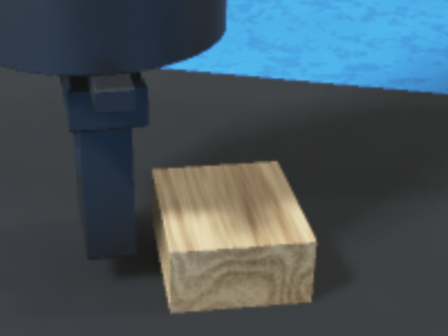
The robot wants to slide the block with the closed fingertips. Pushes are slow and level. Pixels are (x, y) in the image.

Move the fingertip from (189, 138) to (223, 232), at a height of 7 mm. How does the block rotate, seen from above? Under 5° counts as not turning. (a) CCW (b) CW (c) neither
c

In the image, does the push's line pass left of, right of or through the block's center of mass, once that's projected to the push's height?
Through it

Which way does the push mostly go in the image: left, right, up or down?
down
